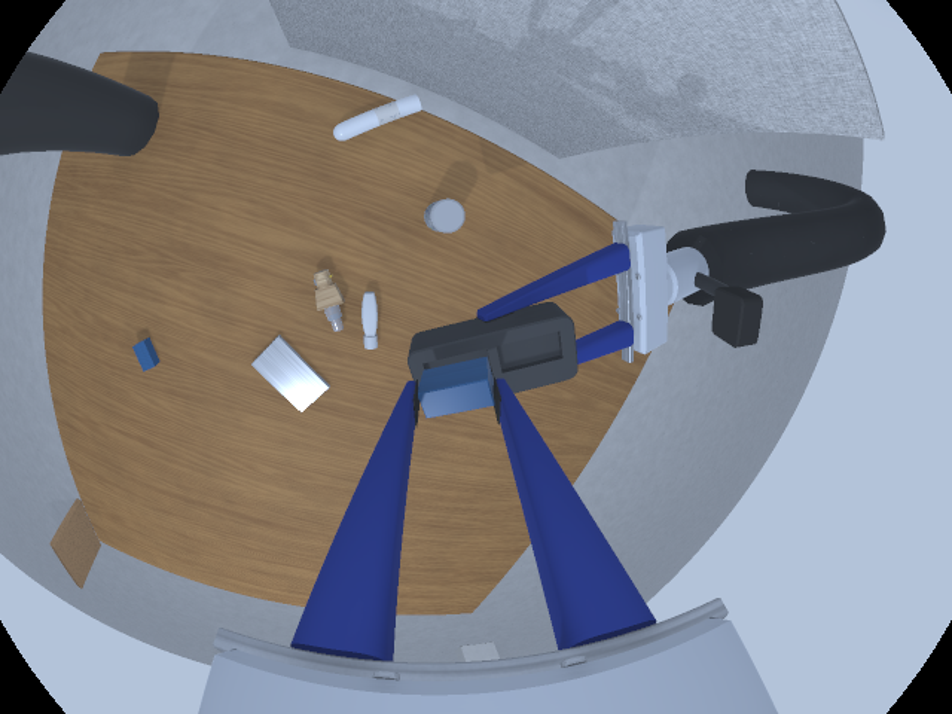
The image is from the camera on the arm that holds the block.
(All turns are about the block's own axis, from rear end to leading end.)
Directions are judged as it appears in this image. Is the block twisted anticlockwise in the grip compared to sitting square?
Yes
